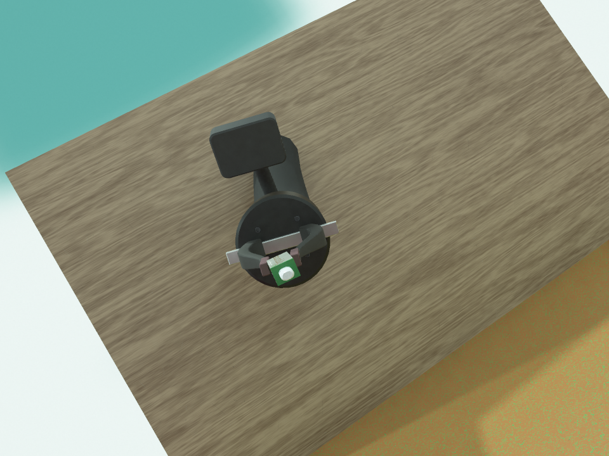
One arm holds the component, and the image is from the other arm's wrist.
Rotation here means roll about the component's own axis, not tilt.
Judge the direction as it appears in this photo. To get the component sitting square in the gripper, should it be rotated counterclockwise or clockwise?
Clockwise

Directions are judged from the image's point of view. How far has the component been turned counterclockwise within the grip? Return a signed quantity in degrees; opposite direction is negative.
8
